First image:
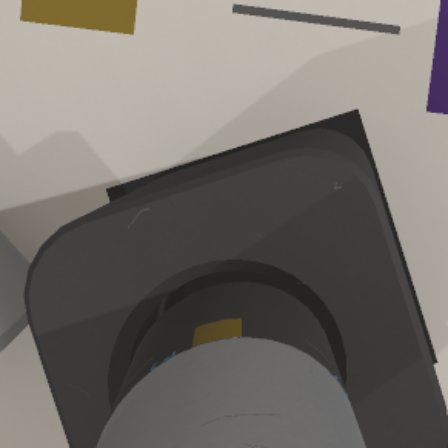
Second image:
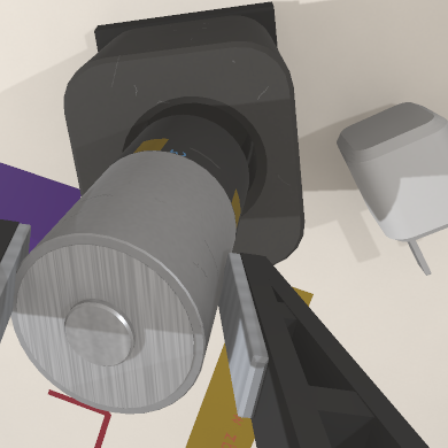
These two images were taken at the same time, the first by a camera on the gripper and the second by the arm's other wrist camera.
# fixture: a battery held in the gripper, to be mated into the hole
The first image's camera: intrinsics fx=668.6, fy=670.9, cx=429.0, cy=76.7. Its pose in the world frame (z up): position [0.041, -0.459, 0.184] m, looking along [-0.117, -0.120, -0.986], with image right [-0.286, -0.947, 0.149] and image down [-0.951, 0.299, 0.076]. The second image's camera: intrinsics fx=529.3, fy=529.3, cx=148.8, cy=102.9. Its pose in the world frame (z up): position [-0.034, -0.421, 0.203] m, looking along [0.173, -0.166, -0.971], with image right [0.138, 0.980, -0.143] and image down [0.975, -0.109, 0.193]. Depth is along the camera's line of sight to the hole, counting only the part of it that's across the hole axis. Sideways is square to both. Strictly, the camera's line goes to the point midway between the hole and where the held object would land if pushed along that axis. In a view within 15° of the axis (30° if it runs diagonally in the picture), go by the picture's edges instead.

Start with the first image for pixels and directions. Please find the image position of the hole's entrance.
(229, 376)

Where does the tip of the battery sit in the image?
(233, 381)

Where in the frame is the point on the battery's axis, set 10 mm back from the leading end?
(232, 416)

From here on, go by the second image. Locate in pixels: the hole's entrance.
(193, 166)

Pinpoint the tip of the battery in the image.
(187, 173)

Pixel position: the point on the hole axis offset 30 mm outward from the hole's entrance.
(183, 239)

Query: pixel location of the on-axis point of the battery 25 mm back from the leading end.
(155, 230)

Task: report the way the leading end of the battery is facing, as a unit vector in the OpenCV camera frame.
[0.28, -0.27, 0.92]

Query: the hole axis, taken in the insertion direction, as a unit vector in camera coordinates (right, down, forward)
[0.13, -0.28, 0.95]

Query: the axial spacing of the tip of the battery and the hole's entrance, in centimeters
0.29

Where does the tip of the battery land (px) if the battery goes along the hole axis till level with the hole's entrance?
(188, 167)

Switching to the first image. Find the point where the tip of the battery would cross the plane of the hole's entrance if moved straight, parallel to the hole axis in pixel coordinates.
(237, 372)

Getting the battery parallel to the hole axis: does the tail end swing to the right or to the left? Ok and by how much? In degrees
8° left

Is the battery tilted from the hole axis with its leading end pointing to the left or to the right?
Left

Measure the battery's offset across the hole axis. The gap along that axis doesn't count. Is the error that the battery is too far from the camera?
No

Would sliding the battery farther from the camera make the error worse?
No

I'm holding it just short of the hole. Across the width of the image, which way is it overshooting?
To the right.

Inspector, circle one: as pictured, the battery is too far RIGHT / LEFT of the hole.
Right

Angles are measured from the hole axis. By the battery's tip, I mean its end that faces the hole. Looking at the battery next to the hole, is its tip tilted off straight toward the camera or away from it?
Its tip is tilted off away from the camera.

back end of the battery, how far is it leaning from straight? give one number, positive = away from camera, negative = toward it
-4°
